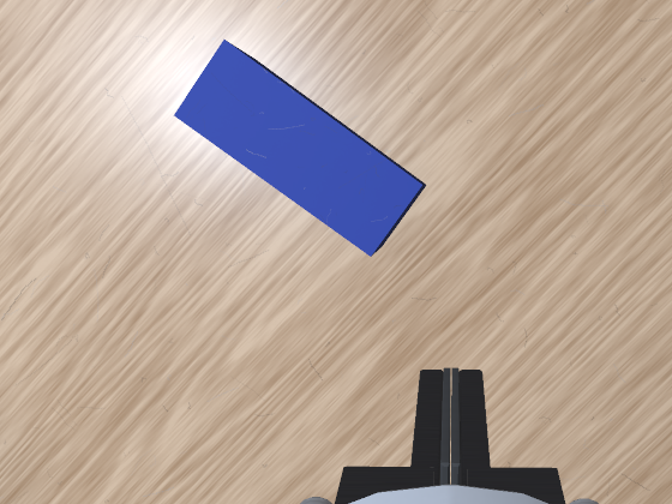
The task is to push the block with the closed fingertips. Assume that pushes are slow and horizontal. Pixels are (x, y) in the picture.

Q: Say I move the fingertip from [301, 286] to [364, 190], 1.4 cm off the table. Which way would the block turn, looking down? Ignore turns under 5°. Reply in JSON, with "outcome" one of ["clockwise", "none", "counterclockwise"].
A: {"outcome": "counterclockwise"}
